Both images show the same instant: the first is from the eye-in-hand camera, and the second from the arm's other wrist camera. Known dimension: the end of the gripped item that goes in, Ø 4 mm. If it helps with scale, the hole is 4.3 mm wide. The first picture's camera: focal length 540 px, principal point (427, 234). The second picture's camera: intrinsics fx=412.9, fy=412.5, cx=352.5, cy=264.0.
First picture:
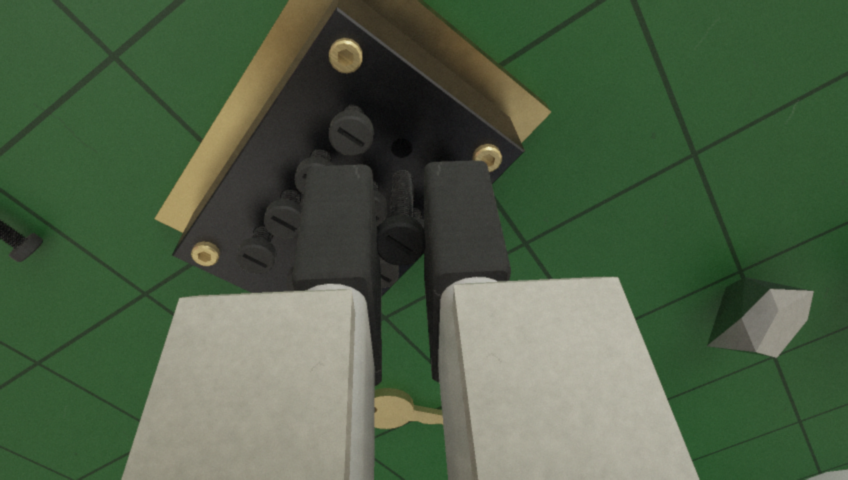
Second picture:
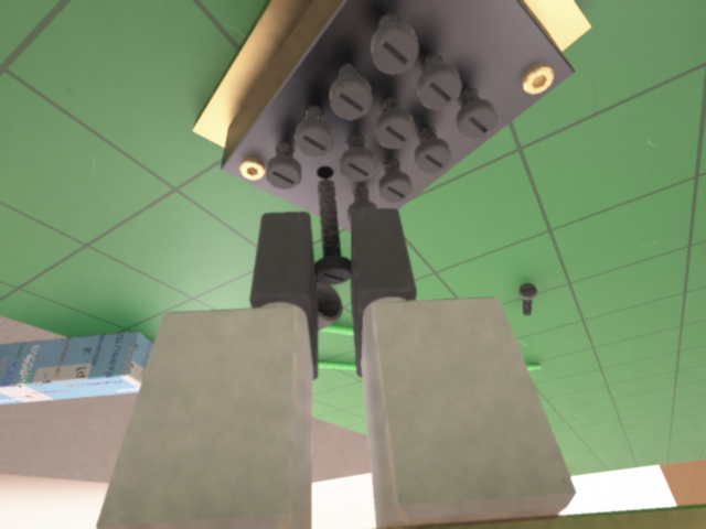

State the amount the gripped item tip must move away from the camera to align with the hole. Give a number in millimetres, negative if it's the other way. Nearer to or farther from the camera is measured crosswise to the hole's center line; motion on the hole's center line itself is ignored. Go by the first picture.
-2.9
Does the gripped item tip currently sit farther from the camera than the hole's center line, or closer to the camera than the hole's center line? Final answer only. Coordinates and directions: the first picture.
farther
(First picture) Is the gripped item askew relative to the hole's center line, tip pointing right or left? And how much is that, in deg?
right, 2°
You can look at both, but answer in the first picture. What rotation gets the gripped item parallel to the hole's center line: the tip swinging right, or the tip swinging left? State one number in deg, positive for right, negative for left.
-2
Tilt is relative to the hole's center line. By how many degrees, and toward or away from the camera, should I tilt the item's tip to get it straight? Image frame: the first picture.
6 degrees, toward the camera.
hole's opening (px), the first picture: (401, 148)
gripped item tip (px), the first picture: (402, 179)
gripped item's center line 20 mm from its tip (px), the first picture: (400, 233)
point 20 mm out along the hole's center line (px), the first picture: (405, 204)
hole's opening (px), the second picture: (325, 172)
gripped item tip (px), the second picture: (325, 184)
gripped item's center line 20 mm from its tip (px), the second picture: (332, 261)
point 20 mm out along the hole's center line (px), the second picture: (327, 237)
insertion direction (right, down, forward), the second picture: [-0.06, -0.82, 0.57]
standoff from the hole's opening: 7.0 mm
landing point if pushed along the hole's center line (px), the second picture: (325, 163)
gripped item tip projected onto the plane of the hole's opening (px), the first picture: (401, 161)
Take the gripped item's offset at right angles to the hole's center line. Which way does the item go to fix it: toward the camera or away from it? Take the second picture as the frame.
Away from the camera, 2.9 mm.
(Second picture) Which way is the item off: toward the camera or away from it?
Toward the camera, 2.9 mm.
